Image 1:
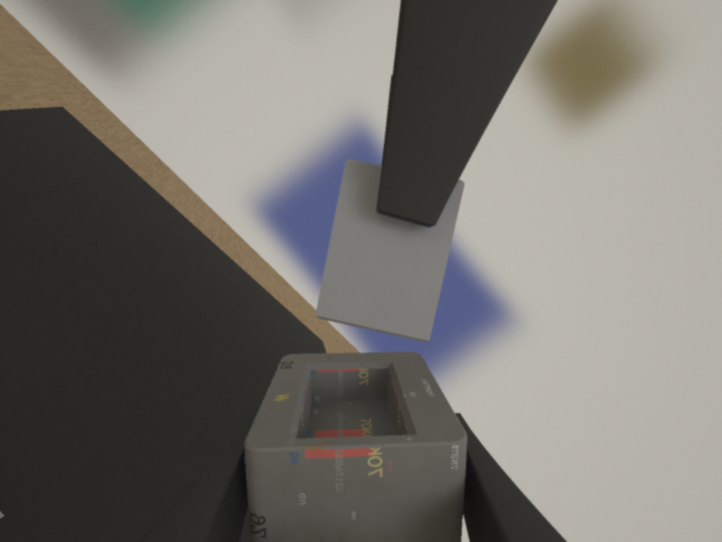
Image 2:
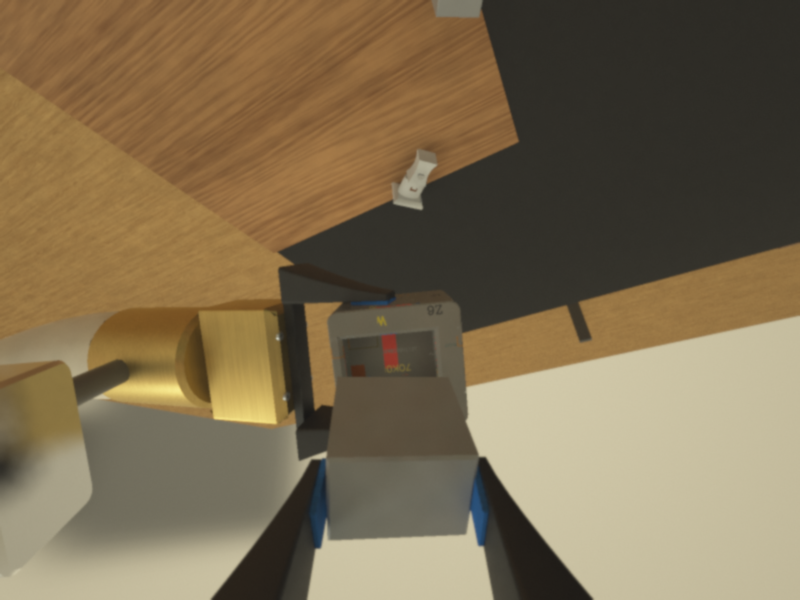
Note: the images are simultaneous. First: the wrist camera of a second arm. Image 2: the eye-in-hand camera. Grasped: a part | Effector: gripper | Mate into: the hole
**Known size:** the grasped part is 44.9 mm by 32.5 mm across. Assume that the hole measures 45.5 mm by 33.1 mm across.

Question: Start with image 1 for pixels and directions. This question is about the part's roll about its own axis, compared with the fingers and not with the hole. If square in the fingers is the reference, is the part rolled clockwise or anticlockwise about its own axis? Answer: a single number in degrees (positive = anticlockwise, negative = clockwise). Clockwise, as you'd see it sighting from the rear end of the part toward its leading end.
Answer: -3.5
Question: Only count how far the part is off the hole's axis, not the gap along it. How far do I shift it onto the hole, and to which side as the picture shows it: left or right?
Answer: 8.3 mm to the left
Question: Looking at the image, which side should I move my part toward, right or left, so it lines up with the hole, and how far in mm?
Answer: Left, 8.3 mm
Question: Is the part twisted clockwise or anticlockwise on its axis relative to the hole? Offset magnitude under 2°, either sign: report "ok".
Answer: clockwise
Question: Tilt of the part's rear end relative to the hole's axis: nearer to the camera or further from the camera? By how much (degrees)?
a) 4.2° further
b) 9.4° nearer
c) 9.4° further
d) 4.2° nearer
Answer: a
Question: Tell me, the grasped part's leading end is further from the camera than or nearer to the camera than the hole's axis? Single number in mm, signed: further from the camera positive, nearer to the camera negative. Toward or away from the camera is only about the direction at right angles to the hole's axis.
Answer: +0.2
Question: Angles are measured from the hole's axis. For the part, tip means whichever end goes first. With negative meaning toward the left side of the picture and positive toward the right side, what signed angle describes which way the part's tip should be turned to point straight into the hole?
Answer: +11.6°
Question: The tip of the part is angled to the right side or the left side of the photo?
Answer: It is angled to the left side.
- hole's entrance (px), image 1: (350, 392)
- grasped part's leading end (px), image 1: (374, 315)
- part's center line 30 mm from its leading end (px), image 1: (392, 229)
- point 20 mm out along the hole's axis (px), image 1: (350, 338)
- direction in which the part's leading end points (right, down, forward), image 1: [-0.20, 0.98, 0.08]
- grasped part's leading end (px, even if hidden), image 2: (391, 409)
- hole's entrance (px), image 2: (391, 368)
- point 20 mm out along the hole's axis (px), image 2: (390, 383)
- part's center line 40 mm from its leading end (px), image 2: (399, 487)
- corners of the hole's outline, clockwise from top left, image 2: (341, 340), (434, 331), (440, 395), (349, 404)
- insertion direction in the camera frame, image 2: [-0.01, -0.14, 0.99]
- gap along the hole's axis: 28.4 mm
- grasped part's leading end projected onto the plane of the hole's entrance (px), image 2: (392, 384)
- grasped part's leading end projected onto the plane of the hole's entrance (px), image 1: (373, 391)
